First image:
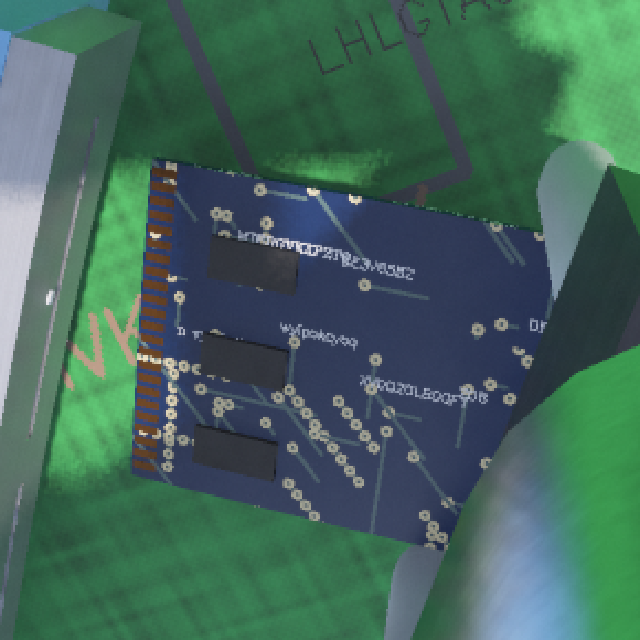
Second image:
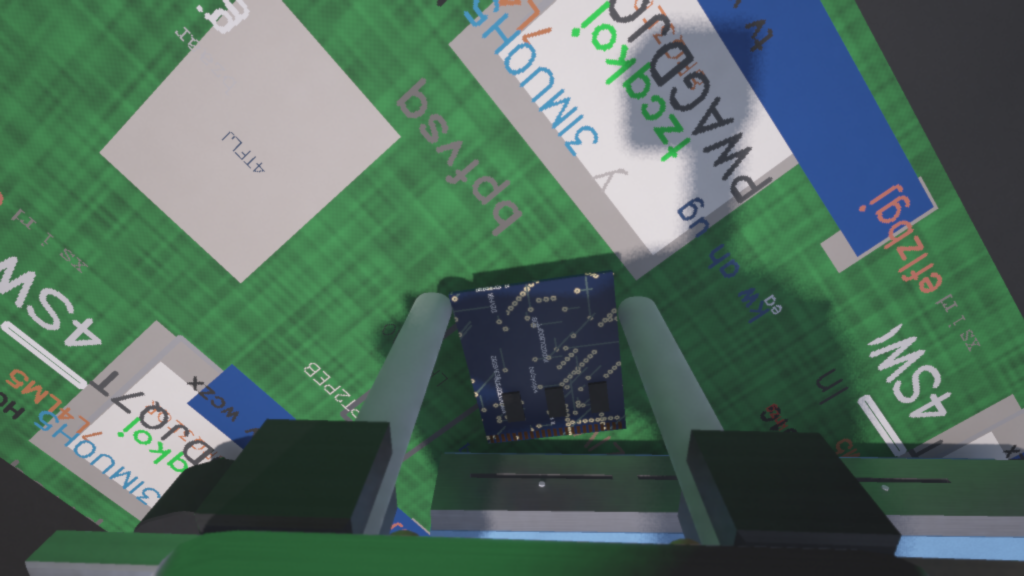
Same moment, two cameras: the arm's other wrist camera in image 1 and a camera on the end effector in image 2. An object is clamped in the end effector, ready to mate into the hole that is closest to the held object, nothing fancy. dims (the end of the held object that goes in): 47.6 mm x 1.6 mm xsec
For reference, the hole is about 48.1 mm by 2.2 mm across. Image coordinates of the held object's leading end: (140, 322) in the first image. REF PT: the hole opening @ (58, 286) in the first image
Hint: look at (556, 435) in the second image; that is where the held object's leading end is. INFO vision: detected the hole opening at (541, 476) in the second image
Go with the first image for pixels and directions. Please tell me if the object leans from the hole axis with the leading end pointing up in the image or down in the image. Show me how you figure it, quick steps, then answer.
Leading end at (140, 322)
50 mm back along its center line: (489, 399)
If it were straight, that would be at (478, 431)
The difference has a component of 33.0 px up in the image
At about 7.31 px/mm, that's 33.0 / 7.31 = 4.5 mm
Its tail end leans asin(4.5 / 50) = 5° that way, so its leading end points down in the image
Answer: down
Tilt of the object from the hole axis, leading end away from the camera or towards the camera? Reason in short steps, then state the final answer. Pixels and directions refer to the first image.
If it were straight, the object would be seen about 81° from end-on
It's seen about 69° from end-on
Its tail end leans 81 - 69 = 12° towards the camera, so its leading end points away from the camera
Answer: away
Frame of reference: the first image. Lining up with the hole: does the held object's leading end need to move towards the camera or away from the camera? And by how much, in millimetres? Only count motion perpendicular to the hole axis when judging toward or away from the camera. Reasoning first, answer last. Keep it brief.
The first image: leading end at (140, 322), hole at (58, 286)
The second image: leading end at (556, 435), hole at (541, 476)
Let g be the gap along the axis, d the offset away from the first image's camera, and s the offset downward in the first image
s ≈ 1.2 mm
In the first image it looks 12.6 mm out along the axis: 0.97 g + 0.23 d = 12.6
In the second image it looks 13.7 mm out along the axis: 0.76 g + 0.61 d - 0.24 s = 13.7
Solving: g = 10.7 mm, d = 9.6 mm
Answer: towards, 9.6 mm
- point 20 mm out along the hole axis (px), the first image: (198, 332)
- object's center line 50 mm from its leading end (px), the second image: (535, 315)
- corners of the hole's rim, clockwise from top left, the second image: (470, 473), (612, 474), (613, 479), (469, 477)
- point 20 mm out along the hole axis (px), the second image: (543, 426)
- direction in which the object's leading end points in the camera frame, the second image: [0.17, 0.85, 0.50]
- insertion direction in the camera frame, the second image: [-0.01, 0.93, 0.37]
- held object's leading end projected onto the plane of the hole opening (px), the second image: (555, 460)
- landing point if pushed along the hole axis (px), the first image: (70, 299)
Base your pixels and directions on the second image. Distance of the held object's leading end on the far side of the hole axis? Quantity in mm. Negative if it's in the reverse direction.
8.6
